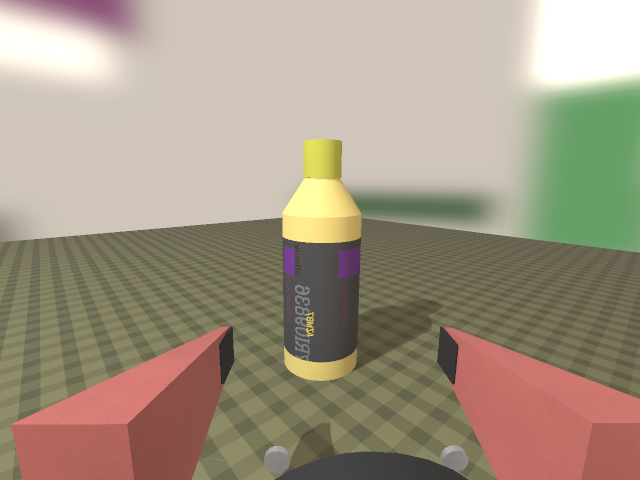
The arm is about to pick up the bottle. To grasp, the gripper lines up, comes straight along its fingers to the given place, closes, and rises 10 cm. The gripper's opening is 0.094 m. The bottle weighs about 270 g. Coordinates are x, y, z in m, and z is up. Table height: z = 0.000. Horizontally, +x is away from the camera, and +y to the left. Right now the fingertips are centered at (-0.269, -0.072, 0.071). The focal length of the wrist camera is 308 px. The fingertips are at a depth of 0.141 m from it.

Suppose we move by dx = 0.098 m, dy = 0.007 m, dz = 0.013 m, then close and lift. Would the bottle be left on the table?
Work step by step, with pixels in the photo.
Open fingertips: (259, 261) and (382, 262)
Their height above the table: 0.083 m
Way in: clear.
The fingers overlap it by 0.025 m from their tips.
Width at the pads: 0.058 m
Once gripped, the pads press on it about 10° from head-on.
Weight: about 270 g
Center of mass: (321, 275)
The pads can hold that.
Answer: No

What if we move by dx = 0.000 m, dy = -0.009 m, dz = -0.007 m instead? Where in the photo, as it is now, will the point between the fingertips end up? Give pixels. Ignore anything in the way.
(356, 357)
